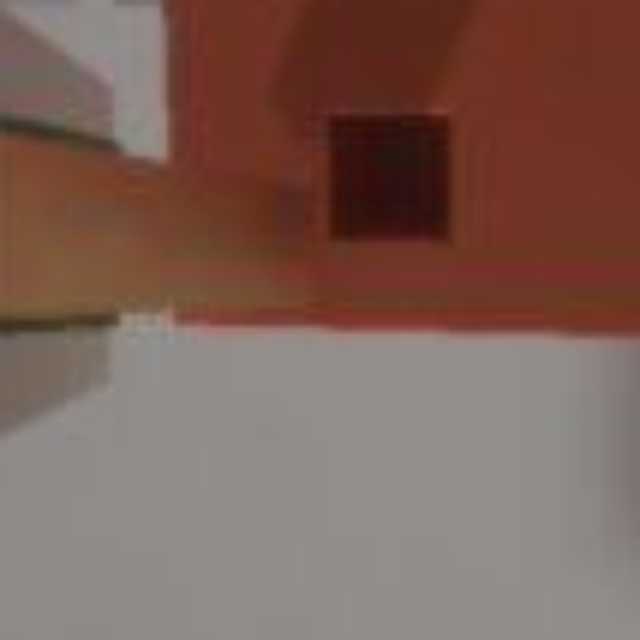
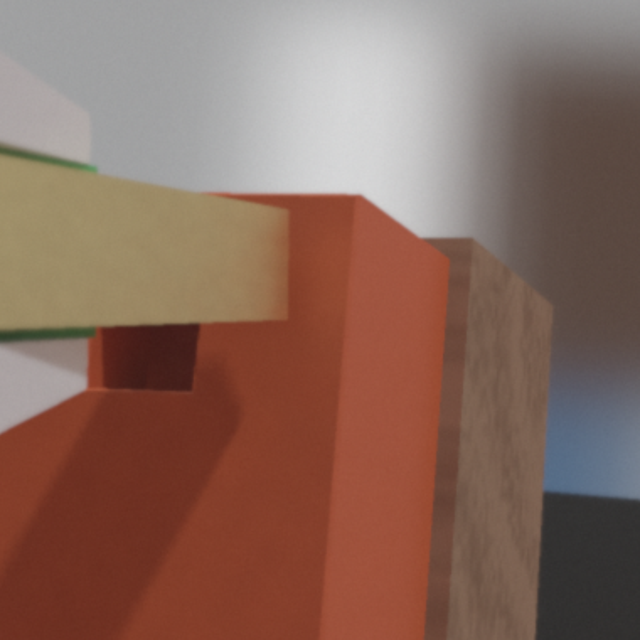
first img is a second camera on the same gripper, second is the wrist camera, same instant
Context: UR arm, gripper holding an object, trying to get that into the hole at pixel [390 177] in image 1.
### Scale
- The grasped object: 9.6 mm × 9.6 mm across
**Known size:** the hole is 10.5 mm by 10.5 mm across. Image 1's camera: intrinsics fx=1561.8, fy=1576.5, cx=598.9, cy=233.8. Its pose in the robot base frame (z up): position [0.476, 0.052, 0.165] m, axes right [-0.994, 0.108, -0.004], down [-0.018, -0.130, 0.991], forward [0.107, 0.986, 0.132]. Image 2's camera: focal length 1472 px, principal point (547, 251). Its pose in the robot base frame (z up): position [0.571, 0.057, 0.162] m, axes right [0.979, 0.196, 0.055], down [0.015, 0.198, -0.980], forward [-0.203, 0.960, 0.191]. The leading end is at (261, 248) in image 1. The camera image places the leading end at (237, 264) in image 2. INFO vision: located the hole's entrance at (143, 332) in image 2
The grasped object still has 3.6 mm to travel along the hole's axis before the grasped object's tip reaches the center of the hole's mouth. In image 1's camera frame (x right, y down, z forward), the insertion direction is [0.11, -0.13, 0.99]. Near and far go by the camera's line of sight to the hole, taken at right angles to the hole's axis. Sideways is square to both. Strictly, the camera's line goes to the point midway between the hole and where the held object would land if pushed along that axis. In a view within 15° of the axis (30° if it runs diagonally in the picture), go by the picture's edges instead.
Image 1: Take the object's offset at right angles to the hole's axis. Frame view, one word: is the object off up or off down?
down
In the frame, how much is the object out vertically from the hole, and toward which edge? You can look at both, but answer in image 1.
1 mm, toward the bottom edge
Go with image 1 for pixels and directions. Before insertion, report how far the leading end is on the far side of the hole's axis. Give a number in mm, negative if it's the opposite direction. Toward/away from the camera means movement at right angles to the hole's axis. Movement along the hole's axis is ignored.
12
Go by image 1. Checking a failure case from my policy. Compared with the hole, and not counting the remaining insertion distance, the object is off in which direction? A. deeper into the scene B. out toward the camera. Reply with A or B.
A
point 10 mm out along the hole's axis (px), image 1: (359, 189)
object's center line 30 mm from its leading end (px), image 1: (91, 236)
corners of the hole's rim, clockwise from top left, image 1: (328, 113), (450, 115), (451, 240), (331, 237)
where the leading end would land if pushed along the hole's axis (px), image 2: (253, 272)
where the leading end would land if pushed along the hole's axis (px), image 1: (275, 242)
